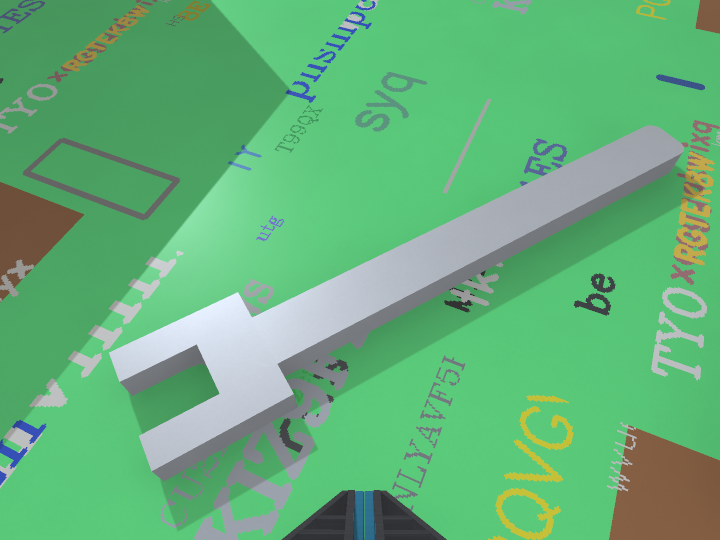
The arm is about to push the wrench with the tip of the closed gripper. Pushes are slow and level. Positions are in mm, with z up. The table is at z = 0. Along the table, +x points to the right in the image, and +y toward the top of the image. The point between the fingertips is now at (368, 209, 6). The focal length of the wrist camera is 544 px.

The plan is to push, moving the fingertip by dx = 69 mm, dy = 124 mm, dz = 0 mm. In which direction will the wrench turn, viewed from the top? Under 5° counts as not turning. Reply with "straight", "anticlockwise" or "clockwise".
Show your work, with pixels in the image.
The push goes from (364, 501) to (541, 159).
In the image, it goes mostly up.
The center of mass is at (419, 270).
The push's line passes right of the center of mass.
Pushing up, right of the center of mass, turns it counterclockwise.
Answer: anticlockwise

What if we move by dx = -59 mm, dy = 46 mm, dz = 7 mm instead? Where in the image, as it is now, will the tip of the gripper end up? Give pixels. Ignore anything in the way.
(165, 331)

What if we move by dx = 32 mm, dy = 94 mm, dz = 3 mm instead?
(454, 215)
